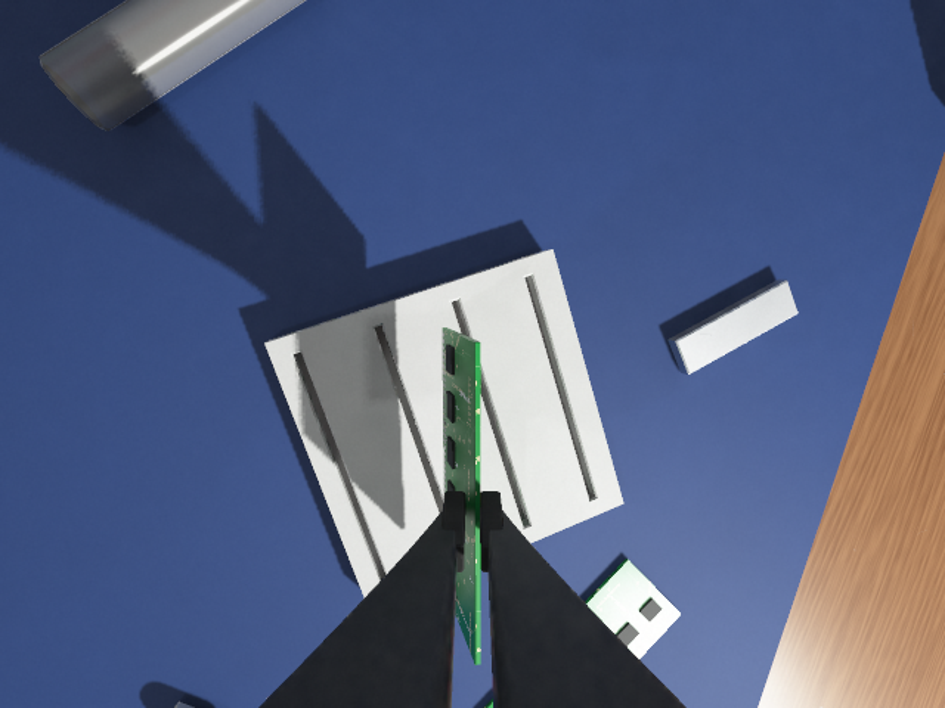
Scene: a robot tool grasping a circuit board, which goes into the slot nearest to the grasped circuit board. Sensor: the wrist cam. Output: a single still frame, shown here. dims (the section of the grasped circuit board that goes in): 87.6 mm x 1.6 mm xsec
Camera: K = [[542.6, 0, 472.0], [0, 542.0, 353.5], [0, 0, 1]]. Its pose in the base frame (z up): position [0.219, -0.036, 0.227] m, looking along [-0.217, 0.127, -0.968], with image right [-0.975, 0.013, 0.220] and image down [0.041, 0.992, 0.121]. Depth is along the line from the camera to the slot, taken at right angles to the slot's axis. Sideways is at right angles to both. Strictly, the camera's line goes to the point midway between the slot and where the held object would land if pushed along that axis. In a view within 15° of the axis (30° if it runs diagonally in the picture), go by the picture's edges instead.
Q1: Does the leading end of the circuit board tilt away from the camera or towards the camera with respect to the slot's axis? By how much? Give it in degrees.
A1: towards, 2.2°

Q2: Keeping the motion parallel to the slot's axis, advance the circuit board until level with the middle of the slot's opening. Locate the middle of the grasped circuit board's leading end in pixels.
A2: [437, 447]

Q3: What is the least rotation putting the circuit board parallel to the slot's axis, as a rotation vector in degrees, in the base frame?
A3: [1, 3, 0]

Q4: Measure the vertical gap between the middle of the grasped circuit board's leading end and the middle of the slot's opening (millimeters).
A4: 16 mm

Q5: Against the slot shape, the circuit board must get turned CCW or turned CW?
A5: CCW

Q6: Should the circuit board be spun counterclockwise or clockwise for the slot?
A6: Counterclockwise

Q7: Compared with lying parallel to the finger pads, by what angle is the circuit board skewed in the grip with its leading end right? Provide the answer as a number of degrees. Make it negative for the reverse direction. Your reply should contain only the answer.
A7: -15.2

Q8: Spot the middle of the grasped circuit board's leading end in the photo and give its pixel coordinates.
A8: [445, 461]

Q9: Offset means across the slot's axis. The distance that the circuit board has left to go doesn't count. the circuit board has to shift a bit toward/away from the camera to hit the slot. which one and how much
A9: toward, 4 mm

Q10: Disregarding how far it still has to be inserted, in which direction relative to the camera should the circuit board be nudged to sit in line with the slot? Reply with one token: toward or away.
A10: toward

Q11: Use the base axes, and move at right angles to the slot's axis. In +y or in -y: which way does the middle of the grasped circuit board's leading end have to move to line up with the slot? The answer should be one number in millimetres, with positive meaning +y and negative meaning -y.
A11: -1

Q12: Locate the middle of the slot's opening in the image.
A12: [419, 445]

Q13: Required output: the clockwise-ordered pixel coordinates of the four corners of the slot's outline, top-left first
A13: [375, 330], [383, 328], [460, 551], [453, 554]

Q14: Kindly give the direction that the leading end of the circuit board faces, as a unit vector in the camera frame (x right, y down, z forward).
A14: [-0.26, -0.14, 0.95]

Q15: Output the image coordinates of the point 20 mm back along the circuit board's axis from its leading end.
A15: [460, 484]

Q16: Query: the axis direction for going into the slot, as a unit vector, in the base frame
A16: [0.00, 0.00, -1.00]

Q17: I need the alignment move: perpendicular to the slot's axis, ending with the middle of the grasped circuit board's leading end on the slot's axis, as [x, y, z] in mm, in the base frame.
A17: [6.3, -1.1, 0.0]

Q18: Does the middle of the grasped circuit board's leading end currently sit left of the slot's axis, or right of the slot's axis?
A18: right

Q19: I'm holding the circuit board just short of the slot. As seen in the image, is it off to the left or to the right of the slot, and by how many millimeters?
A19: To the right, 5 mm
